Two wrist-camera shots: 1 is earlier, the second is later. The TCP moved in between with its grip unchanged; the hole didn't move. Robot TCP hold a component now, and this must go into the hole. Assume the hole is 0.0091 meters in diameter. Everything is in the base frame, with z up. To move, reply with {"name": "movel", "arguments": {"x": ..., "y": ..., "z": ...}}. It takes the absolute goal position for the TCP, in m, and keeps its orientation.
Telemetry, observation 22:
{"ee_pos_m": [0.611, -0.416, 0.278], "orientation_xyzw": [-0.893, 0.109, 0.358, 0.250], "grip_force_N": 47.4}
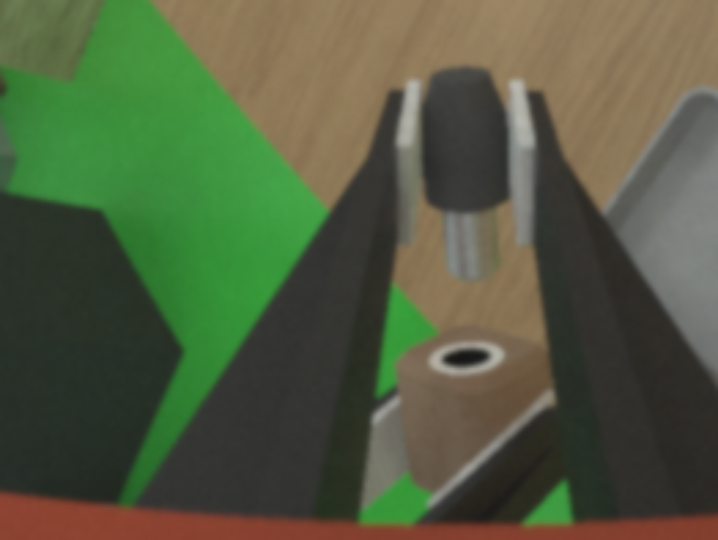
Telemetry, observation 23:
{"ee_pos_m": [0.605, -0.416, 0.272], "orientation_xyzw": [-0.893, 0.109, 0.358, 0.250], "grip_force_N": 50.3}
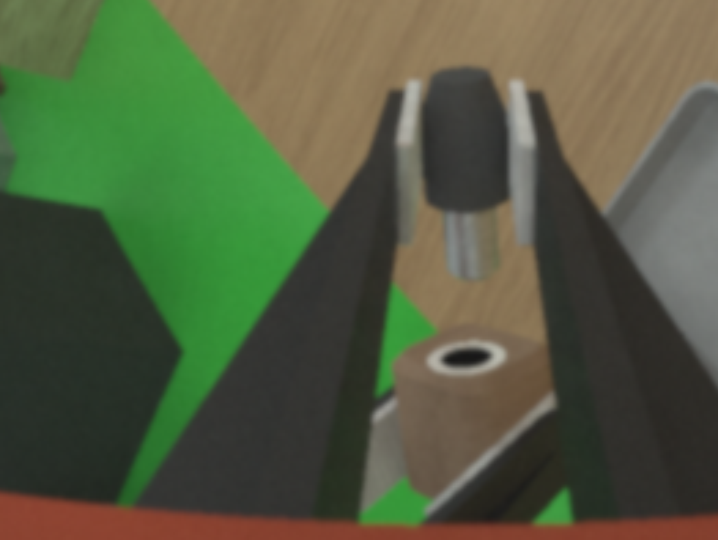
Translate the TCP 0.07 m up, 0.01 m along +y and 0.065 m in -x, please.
{"name": "movel", "arguments": {"x": 0.540, "y": -0.406, "z": 0.342}}
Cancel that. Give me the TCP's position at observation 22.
[0.611, -0.416, 0.278]
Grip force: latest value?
50.3 N
